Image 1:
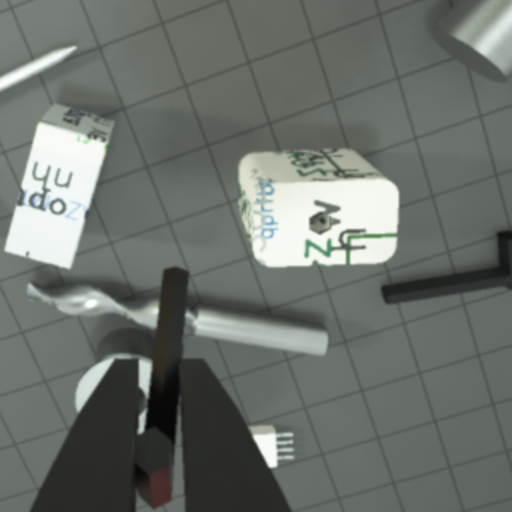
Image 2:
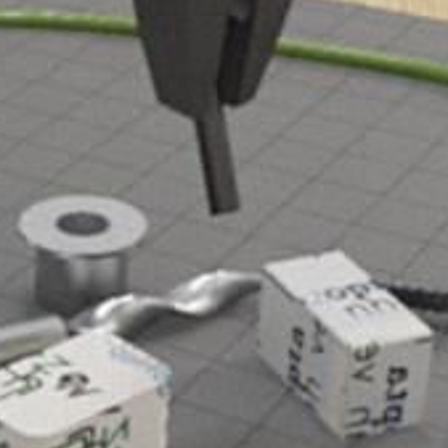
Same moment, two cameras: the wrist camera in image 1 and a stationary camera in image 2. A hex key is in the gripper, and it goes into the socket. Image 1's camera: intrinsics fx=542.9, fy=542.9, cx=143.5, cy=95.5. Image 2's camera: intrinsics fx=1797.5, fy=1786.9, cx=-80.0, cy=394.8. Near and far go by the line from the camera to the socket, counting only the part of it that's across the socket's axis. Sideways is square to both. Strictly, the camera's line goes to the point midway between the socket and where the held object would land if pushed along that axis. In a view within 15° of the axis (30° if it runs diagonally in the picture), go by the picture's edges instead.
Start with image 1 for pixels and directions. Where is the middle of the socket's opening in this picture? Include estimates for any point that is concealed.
(320, 223)
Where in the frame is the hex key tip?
(176, 273)
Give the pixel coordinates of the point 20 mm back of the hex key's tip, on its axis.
(168, 350)
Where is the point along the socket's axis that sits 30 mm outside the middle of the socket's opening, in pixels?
(355, 275)
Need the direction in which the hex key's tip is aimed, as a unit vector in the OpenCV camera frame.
[0.13, -0.63, 0.77]
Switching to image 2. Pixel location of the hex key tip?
(225, 213)
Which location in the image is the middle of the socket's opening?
(74, 380)
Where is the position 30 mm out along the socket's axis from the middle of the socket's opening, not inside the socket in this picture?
(77, 263)
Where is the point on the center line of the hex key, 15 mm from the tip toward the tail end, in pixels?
(214, 149)
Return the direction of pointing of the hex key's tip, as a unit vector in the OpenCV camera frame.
[0.19, 0.98, 0.10]
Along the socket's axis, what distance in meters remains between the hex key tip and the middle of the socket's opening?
0.0281 m
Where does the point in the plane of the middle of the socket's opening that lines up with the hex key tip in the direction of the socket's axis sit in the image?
(217, 318)
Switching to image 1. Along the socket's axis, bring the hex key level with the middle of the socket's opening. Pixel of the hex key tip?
(172, 225)
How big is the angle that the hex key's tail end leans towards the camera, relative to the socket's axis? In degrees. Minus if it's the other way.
-23
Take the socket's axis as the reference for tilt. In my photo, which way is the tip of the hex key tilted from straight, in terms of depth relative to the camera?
Toward the camera
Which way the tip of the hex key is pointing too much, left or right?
It points too much to the right.
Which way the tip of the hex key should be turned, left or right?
It should be turned to the left.
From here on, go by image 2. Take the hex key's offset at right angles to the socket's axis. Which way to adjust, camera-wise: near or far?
Near.
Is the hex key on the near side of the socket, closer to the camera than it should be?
No
